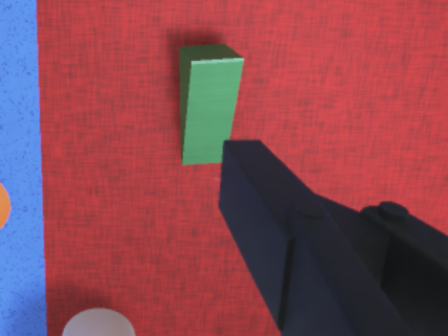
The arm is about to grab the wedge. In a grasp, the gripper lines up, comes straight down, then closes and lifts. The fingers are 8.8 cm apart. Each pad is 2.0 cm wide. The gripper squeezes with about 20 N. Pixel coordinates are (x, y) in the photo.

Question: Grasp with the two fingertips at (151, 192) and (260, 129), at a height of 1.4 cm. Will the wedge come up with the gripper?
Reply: No.
